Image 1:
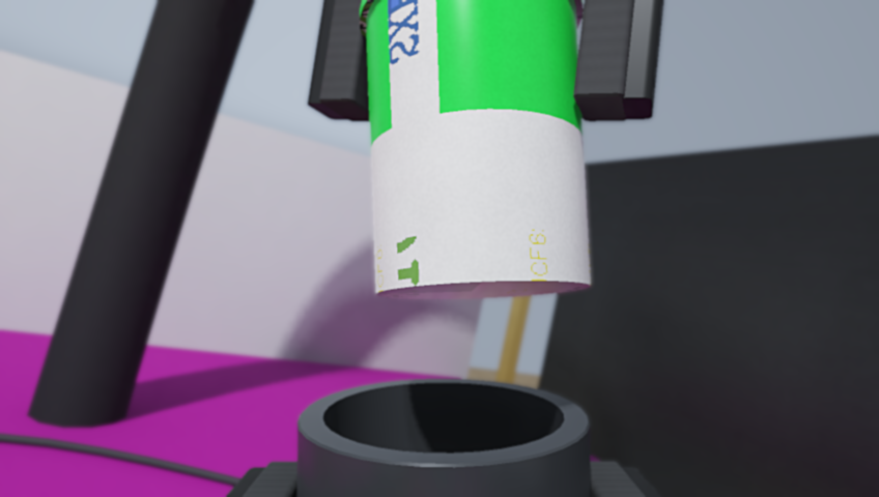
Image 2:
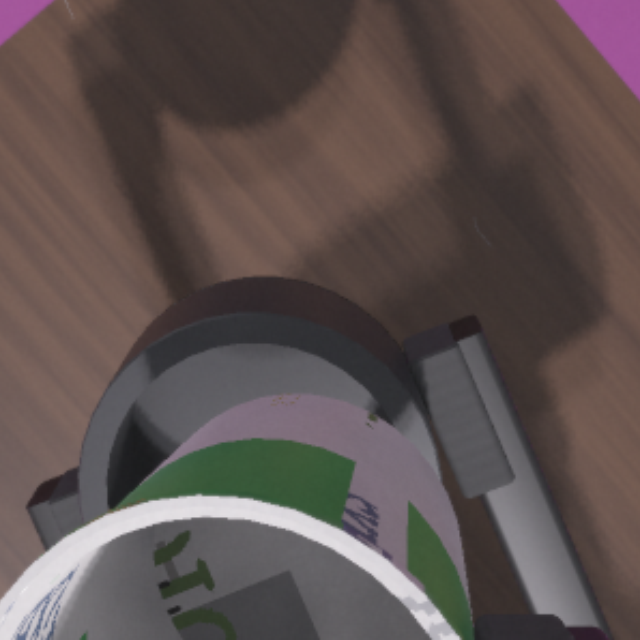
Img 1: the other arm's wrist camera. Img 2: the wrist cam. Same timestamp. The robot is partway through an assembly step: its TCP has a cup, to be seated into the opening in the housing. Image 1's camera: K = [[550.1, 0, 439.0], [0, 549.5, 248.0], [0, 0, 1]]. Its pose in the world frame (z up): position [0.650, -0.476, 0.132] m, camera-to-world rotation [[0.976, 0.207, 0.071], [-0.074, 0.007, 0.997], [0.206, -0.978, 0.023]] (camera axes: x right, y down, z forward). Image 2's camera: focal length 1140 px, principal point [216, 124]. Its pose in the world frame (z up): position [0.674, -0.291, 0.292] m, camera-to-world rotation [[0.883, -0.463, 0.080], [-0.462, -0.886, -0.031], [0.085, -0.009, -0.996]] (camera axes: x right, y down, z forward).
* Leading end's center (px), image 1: [481, 291]
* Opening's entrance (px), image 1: [443, 410]
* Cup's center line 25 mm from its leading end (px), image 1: [476, 180]
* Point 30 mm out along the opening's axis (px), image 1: [443, 273]
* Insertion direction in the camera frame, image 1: [0.00, 1.00, -0.01]
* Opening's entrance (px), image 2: [257, 492]
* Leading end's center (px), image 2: [301, 552]
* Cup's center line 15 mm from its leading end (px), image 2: [288, 590]
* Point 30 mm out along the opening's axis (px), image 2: [243, 578]
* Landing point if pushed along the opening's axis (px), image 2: [305, 481]
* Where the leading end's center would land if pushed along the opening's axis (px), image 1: [482, 411]

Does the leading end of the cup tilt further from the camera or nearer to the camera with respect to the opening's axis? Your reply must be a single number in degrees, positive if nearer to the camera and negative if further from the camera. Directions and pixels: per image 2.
-7

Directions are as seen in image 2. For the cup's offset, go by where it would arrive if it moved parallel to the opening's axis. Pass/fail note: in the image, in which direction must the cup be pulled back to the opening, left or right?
Left

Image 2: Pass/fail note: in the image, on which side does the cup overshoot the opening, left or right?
Right

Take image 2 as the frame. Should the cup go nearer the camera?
No

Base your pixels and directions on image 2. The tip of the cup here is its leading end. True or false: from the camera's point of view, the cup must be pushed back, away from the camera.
True

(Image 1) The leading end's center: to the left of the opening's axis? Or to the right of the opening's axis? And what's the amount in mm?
8.4 mm right

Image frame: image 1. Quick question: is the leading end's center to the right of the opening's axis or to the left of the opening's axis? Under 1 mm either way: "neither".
Right
